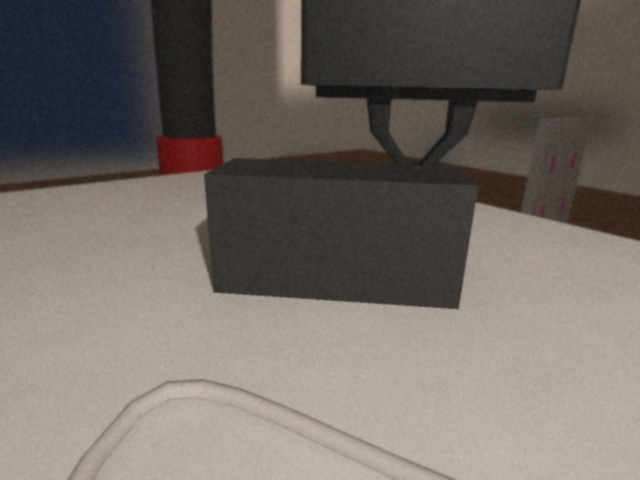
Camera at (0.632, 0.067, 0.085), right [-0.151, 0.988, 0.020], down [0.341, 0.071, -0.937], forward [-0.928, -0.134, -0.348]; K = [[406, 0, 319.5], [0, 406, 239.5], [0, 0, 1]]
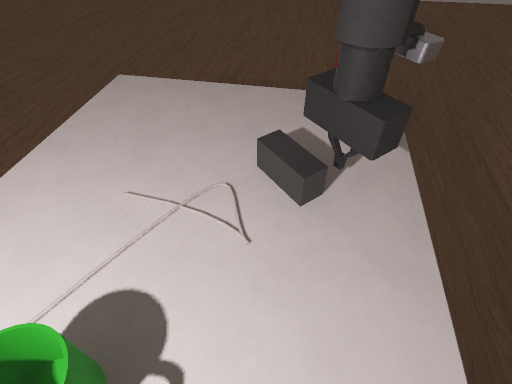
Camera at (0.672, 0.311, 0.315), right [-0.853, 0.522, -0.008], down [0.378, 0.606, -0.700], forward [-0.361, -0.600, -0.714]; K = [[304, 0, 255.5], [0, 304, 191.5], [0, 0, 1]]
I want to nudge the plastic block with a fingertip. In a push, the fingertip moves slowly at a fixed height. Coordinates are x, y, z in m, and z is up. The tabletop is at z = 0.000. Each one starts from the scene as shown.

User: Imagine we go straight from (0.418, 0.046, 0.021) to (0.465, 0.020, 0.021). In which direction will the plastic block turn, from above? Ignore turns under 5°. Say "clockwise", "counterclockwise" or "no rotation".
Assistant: counterclockwise

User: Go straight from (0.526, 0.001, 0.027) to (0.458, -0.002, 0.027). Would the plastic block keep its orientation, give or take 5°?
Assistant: No.

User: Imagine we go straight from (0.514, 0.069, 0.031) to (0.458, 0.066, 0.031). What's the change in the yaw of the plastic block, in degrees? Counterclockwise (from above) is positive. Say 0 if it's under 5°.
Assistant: 18

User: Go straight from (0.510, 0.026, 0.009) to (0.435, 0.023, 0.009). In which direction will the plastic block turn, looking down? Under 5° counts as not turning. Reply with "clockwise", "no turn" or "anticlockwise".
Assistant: clockwise

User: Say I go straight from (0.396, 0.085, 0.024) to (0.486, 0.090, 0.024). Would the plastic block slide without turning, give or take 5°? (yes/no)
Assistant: no

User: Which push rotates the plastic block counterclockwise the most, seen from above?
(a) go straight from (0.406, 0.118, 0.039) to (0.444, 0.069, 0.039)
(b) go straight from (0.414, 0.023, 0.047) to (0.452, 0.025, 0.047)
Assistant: (b)
